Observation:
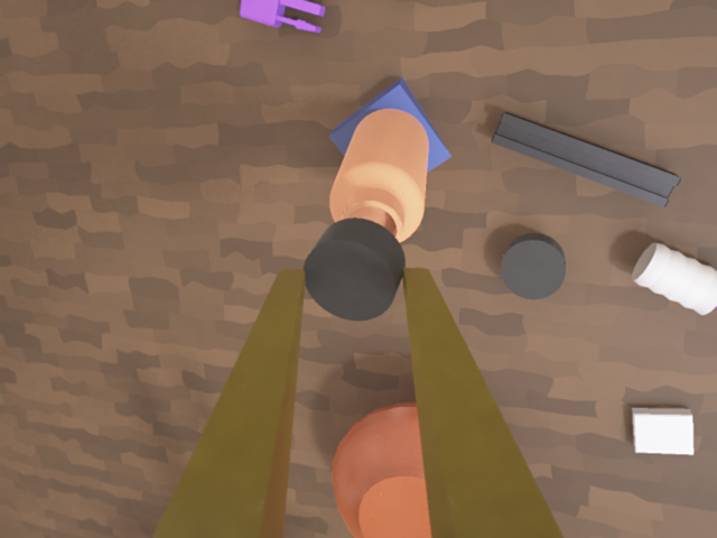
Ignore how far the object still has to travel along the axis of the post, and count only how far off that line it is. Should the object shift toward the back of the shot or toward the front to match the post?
Toward the back
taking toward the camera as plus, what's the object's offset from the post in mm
+4 mm
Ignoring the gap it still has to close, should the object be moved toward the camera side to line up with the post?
No
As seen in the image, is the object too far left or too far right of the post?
Too far left
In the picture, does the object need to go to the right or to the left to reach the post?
It needs to go to the right.
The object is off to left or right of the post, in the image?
Left
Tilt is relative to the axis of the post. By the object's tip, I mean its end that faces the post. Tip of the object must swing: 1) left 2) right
1
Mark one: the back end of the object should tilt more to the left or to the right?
right
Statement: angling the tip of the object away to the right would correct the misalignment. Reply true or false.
false
